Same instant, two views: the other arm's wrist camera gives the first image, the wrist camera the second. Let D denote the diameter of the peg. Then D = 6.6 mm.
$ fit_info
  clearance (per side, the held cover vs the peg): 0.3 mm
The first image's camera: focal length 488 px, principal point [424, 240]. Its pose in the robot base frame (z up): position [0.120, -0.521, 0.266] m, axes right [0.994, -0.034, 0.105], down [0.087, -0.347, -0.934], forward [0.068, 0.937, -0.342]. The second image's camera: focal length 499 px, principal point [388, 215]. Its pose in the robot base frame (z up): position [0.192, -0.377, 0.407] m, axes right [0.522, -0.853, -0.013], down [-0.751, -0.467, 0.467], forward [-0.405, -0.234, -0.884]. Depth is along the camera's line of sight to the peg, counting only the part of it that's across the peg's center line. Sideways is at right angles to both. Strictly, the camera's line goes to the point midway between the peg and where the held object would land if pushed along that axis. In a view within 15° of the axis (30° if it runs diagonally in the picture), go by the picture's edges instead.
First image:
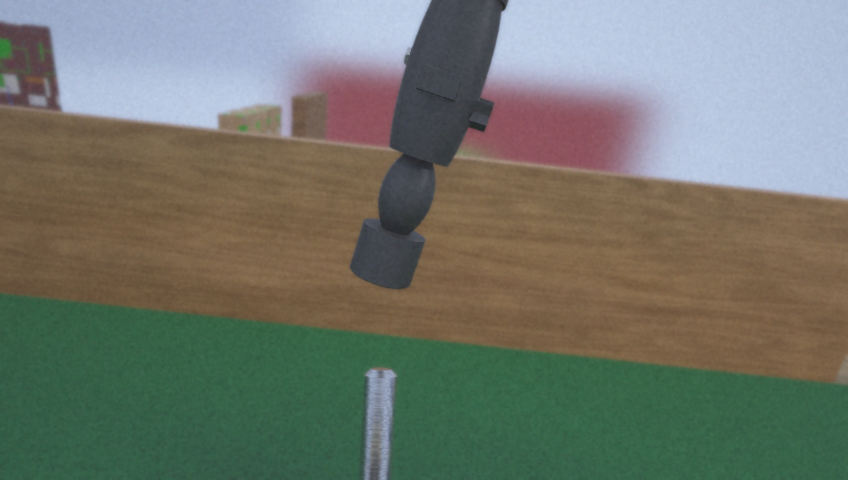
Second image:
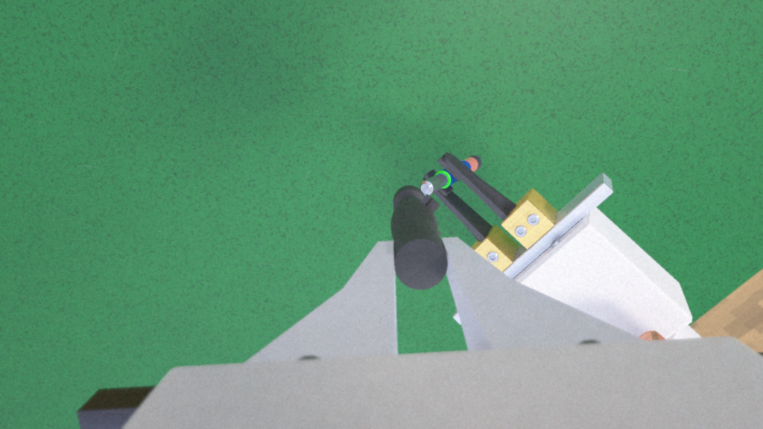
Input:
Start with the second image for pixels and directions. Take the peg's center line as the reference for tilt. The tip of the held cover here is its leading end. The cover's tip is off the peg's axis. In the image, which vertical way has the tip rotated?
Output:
Up
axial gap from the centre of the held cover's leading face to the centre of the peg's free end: 18.7 mm
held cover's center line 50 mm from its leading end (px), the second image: [415, 233]
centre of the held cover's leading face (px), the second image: [409, 200]
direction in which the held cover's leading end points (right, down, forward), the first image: [-0.32, 0.93, 0.20]
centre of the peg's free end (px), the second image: [425, 188]
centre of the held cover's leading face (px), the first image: [379, 276]
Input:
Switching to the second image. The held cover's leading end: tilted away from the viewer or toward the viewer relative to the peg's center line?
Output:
away
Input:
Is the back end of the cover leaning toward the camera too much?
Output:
Yes
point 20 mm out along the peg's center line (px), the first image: [386, 270]
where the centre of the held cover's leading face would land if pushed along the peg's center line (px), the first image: [374, 369]
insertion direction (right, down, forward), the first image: [-0.05, 0.99, -0.11]
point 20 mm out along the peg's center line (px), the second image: [407, 197]
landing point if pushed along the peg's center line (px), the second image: [425, 192]
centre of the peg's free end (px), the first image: [381, 369]
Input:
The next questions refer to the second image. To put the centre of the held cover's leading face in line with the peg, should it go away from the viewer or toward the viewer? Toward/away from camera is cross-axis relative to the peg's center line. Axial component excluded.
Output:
toward
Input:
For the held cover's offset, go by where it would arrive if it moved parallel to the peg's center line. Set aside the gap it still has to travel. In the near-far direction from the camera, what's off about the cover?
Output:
It's too far from the camera.
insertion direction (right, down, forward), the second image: [0.41, -0.23, 0.88]
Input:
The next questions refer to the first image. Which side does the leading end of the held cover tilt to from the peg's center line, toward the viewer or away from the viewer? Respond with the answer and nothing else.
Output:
away
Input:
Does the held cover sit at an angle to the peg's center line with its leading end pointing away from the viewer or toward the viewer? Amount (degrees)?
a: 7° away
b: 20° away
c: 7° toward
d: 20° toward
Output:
b
